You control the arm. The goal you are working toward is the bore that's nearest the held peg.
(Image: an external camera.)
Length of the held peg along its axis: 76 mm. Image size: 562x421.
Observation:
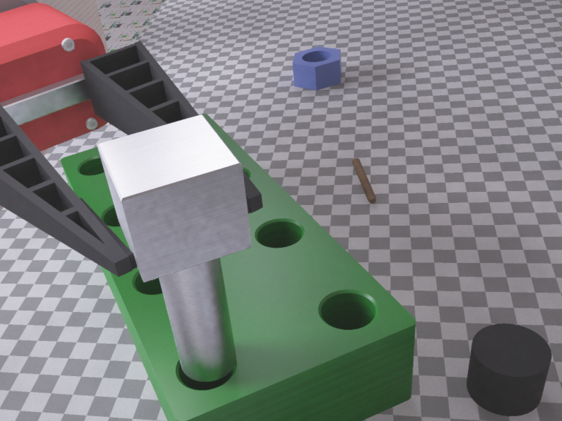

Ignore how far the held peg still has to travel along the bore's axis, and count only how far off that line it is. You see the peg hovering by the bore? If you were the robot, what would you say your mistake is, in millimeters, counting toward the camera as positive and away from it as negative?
-1 mm
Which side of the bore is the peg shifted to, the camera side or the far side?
The far side, 1 mm.
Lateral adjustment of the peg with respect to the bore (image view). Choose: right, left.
Left
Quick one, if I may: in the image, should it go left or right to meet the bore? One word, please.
left
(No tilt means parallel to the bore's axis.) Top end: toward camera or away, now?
toward
